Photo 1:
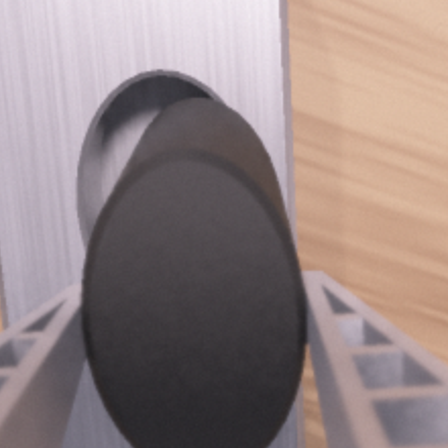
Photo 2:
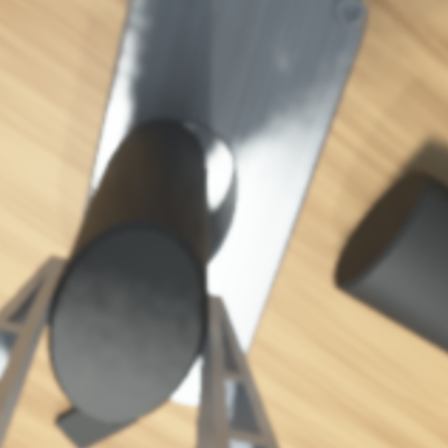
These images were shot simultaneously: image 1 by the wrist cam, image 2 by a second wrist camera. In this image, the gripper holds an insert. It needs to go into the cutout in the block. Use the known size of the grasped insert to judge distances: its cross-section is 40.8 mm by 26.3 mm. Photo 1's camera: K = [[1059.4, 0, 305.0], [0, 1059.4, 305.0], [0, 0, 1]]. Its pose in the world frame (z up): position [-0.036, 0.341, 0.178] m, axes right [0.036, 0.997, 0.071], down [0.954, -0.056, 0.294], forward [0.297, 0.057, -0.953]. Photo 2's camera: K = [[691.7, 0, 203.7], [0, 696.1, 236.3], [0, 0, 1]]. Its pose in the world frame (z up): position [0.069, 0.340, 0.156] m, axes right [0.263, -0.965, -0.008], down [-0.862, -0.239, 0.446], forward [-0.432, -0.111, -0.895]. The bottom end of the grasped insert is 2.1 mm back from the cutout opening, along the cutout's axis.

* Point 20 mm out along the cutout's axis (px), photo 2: (169, 248)
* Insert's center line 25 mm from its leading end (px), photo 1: (201, 259)
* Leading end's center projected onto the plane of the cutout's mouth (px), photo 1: (204, 218)
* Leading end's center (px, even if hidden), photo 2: (151, 199)
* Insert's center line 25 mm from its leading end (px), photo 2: (142, 248)

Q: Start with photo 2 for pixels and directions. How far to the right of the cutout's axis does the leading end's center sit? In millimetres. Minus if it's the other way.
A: -5.5

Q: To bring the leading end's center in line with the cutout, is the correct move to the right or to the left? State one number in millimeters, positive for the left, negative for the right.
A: -5.5

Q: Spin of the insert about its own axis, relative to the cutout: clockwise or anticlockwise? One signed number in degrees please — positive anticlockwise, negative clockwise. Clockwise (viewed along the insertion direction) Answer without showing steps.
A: 0
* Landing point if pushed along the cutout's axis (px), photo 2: (152, 195)

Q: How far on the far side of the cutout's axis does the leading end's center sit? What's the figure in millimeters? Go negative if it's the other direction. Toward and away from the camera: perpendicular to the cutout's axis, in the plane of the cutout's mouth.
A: -2.8
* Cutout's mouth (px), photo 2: (173, 209)
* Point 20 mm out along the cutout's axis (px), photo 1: (162, 235)
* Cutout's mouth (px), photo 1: (169, 207)
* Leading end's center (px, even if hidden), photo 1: (204, 221)
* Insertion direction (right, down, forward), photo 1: [-0.07, -0.29, 0.95]
